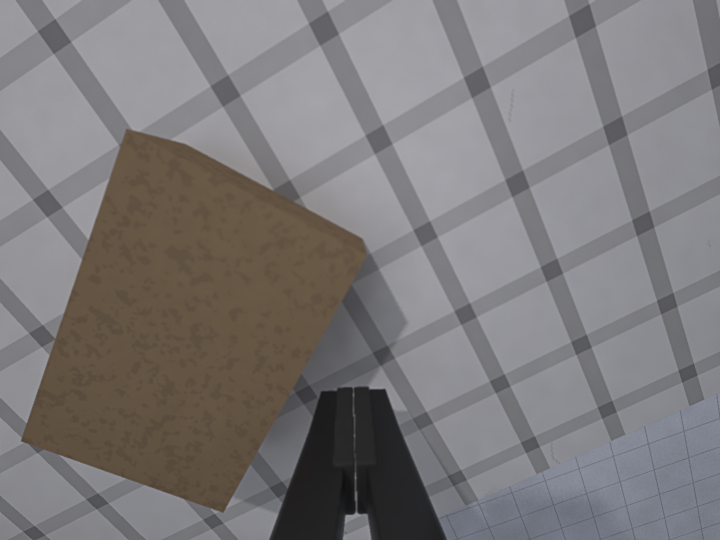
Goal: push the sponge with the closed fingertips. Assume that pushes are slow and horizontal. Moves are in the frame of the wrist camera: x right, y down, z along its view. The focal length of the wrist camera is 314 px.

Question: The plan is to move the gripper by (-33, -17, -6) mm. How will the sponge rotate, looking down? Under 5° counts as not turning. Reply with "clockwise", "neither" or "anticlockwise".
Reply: neither

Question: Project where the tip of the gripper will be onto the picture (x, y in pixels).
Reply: (256, 362)

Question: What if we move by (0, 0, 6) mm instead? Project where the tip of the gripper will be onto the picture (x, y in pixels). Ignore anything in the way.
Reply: (354, 399)

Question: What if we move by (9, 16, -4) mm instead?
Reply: (381, 457)

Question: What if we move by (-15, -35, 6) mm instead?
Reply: (314, 305)
